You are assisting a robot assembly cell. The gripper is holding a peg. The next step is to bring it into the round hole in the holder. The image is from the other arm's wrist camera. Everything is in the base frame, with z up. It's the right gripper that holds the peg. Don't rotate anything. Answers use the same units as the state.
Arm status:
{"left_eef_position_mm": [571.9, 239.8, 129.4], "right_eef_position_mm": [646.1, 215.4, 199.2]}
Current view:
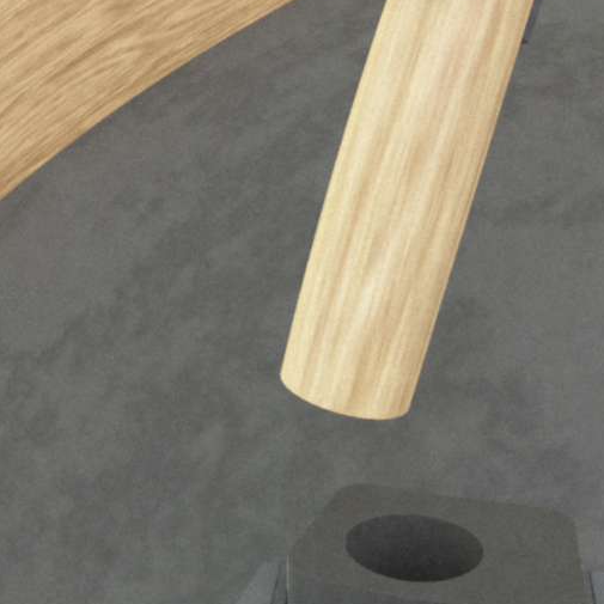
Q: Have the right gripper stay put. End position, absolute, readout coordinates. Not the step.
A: [646.1, 215.4, 199.2]
